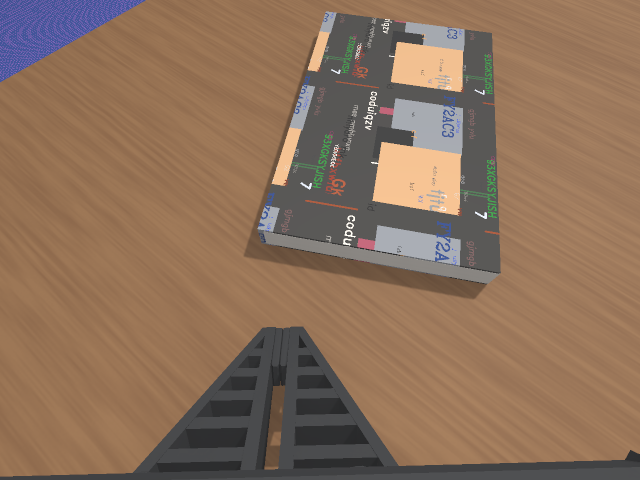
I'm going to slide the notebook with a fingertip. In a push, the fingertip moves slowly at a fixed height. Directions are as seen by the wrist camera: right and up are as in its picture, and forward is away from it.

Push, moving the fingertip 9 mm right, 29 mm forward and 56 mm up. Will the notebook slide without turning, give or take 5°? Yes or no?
No

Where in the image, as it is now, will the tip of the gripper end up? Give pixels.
(312, 182)

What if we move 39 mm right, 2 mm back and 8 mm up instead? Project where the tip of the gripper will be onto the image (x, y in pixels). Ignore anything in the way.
(402, 313)

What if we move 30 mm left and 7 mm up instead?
(194, 317)
